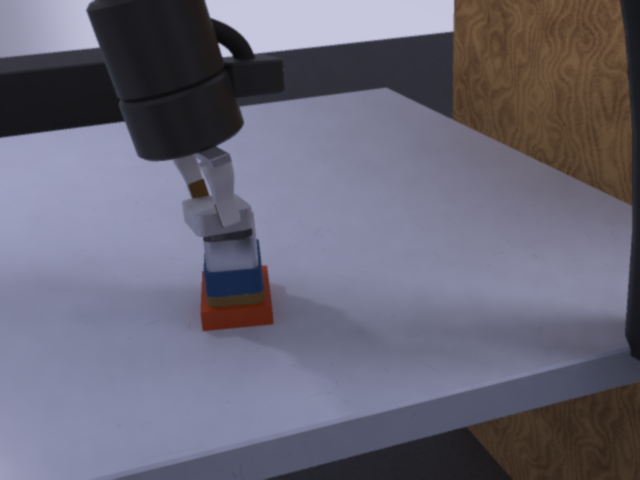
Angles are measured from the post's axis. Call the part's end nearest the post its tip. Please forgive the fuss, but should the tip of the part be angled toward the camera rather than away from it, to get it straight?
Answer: No
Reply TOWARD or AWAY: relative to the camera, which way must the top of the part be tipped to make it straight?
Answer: TOWARD
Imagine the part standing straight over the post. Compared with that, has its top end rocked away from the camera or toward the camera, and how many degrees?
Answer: Away from the camera, 7.2 degrees.
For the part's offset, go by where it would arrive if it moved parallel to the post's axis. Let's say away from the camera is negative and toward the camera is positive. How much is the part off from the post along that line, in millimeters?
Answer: +4.4 mm
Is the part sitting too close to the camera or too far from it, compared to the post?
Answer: Too close
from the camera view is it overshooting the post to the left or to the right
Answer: to the left
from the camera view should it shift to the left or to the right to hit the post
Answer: to the right
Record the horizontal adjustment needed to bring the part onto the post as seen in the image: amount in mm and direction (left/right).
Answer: 7.9 mm right
